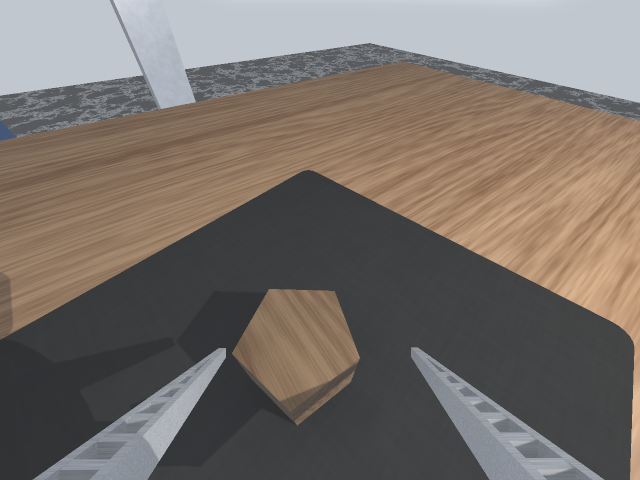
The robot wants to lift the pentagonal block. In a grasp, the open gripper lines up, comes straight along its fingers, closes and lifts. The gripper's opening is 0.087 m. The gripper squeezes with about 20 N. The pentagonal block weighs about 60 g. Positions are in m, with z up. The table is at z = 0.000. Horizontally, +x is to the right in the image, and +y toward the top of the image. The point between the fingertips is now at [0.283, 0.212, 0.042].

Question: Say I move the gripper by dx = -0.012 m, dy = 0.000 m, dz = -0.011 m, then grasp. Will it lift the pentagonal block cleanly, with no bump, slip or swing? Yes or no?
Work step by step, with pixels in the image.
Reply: Open fingertips: [207, 359] and [380, 359]
Their height above the table: 0.031 m
Way in: clear.
The fingers overlap it by 0.021 m from their tips.
Width at the pads: 0.058 m
Once gripped, the pads press on it head-on.
Weight: about 60 g
Center of mass: [300, 350]
The pads can hold that.
Answer: Yes

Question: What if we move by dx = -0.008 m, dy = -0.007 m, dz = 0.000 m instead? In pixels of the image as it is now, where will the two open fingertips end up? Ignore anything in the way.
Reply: [205, 368] and [398, 367]

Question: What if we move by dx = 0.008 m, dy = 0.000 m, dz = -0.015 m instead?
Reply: [250, 362] and [418, 362]

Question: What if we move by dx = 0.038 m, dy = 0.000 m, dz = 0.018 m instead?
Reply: [304, 337] and [512, 337]

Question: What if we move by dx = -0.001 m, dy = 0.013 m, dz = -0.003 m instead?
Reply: [231, 328] and [400, 328]
